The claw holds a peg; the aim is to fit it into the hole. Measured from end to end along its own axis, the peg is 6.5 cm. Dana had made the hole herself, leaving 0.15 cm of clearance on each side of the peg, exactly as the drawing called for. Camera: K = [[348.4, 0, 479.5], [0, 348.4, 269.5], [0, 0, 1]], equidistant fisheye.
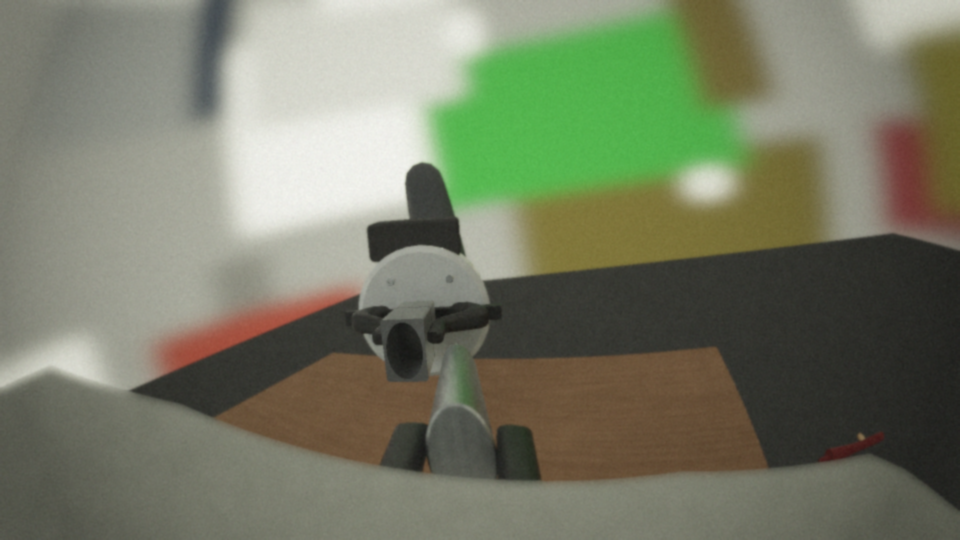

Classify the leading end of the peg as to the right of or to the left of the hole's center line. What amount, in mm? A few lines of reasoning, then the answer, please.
Tip at [459, 373], hole at [404, 351]
Gap along the axis ≈ 20.6 mm
Pushed straight in, it lands at [461, 355]
Its miss has a component of 55.3 px to the right
Scale that way ≈ 2.44 px/mm
Offset = 55.3 / 2.44 = 22.7 mm
Answer: 22.7 mm right
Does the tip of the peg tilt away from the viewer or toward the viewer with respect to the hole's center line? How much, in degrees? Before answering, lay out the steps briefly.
If it were straight, the peg would be seen about 21° from end-on
It's seen about 14° from end-on
Its tail end leans 21 - 14 = 7° toward the viewer, so its tip points away from the viewer
Answer: 7° away
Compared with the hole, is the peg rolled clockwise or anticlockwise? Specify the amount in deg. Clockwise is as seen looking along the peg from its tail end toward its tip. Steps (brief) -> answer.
Across its tip, its midline runs from [443, 376] to [475, 371]
Matched to the hole, that would run from [443, 374] to [476, 372]
So it's rolled about 5° anticlockwise
Answer: 5° anticlockwise
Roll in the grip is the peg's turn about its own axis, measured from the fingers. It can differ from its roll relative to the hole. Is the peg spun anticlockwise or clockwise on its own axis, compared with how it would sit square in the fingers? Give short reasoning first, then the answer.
Across its tip, its midline runs from [443, 376] to [475, 371]
Square in the fingers, that would run from [443, 373] to [476, 373]
So it's rolled about 9° anticlockwise
Answer: Anticlockwise
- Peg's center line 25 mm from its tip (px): [460, 394]
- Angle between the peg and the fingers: 13°
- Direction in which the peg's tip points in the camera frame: [-0.06, 0.06, 1.00]
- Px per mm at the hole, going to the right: 2.4
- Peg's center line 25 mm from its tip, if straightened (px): [457, 405]
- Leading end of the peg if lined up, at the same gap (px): [394, 368]
